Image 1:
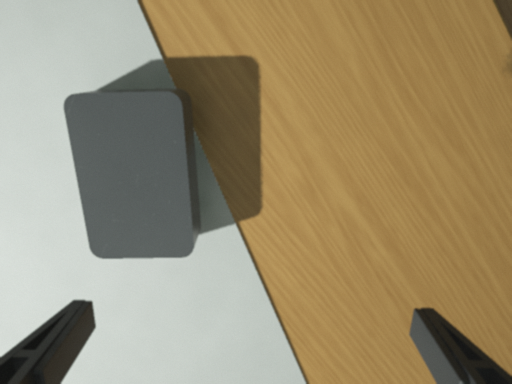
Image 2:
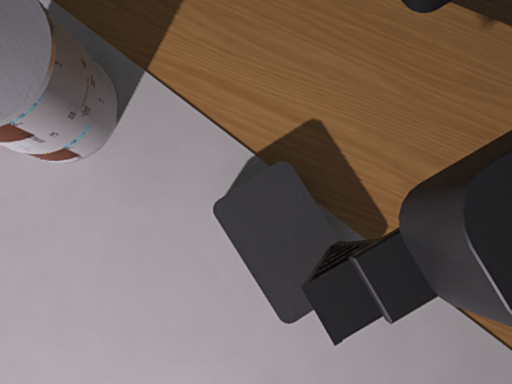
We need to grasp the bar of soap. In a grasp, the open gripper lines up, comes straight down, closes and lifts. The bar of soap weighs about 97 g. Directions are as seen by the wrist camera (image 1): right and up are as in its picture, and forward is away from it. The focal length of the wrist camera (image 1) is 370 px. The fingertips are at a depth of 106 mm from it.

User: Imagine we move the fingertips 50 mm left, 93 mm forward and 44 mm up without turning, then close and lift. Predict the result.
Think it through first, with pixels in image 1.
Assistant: Open fingertips: (77, 174) and (244, 178)
Their height above the table: 11 mm
Way in: clear.
The fingers overlap it by 14 mm from their tips.
Width at the pads: 55 mm
Once gripped, the pads press on it head-on.
Weight: about 97 g
Center of mass: (140, 174), 1 mm horizontally from the middle of where it's gripped
The pads can hold that.
Answer: It's held firmly, and lifts cleanly.
